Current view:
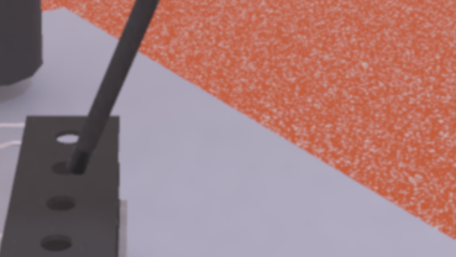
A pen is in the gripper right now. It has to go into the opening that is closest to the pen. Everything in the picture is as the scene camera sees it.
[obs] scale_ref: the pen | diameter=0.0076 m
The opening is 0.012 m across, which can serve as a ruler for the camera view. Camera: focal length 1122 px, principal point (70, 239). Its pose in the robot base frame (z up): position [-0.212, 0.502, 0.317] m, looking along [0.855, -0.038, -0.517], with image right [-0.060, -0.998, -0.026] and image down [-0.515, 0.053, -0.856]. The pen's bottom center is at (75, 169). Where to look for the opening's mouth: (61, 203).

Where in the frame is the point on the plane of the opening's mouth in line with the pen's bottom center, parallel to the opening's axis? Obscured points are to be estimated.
(76, 197)
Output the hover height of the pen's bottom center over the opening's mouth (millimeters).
12 mm
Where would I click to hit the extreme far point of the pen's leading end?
(75, 165)
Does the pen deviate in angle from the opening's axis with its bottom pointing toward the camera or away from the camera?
Away
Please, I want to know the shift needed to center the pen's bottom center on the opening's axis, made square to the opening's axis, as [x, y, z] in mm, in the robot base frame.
[-4.3, 6.0, 0.0]
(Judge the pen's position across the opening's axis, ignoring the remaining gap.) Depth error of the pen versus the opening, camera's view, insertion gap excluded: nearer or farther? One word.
farther
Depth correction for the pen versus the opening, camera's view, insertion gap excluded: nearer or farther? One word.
nearer
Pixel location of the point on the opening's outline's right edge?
(76, 202)
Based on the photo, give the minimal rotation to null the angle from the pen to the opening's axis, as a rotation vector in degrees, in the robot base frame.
[-18, 15, 0]
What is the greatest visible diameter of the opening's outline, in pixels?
31 px
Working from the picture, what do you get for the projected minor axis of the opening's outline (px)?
15 px
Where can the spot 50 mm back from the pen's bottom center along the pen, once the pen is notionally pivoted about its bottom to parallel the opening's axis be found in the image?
(72, 46)
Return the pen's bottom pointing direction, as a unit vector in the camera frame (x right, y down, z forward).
[-0.30, 0.67, 0.67]
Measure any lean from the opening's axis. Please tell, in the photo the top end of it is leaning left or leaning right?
right
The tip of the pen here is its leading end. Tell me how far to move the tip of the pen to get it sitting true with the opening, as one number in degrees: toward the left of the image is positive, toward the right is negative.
-19°
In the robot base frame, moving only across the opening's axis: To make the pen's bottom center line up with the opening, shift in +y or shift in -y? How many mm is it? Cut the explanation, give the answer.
+y, 6 mm
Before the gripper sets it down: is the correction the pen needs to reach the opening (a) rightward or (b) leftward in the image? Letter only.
b
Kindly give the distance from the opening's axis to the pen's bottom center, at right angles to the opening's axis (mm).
7 mm
